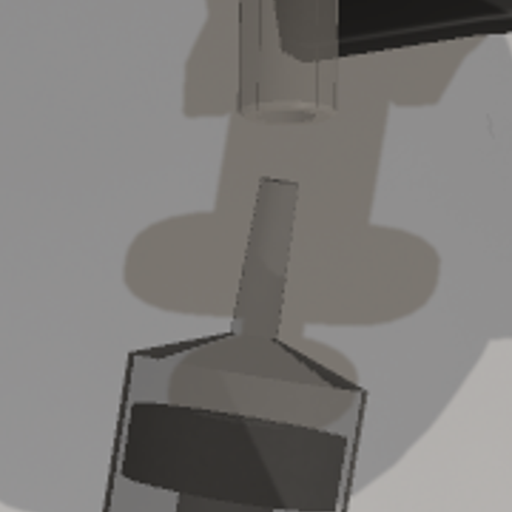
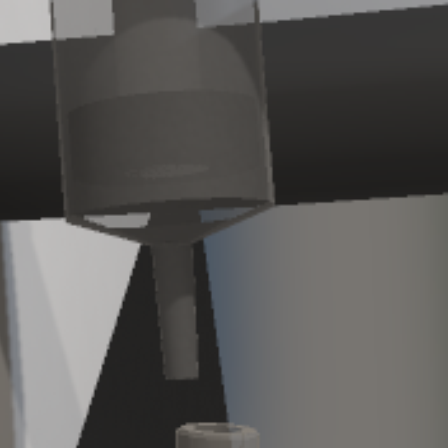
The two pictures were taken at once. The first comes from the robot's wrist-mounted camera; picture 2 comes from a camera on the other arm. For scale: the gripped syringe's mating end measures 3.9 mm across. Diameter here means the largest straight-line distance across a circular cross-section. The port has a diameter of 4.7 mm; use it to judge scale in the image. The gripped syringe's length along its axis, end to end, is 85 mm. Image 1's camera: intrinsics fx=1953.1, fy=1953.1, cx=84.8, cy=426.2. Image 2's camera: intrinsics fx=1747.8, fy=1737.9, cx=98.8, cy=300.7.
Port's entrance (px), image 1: (287, 116)
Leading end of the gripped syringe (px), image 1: (279, 181)
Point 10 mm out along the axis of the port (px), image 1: (285, 240)
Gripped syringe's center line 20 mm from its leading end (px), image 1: (239, 421)
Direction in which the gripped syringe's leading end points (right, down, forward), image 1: [0.16, -0.98, -0.07]
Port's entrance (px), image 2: (218, 428)
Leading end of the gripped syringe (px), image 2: (181, 378)
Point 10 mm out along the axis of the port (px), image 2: (222, 323)
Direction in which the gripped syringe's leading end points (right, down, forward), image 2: [0.07, 0.99, -0.07]
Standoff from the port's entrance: 0.005 m
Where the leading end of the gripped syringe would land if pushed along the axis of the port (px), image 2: (180, 426)
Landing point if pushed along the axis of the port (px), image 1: (280, 125)

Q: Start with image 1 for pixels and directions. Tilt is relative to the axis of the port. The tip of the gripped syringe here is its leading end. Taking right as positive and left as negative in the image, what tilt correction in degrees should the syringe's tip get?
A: -9°

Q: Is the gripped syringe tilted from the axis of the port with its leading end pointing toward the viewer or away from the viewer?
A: Toward

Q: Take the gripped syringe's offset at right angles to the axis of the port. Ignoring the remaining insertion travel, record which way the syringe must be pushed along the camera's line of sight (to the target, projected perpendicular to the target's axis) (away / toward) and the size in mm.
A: Toward, 4 mm

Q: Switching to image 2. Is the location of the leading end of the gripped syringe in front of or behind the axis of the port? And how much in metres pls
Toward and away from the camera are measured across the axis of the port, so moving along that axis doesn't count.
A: 0.000 m

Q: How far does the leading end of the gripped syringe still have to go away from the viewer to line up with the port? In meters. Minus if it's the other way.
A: 0.000
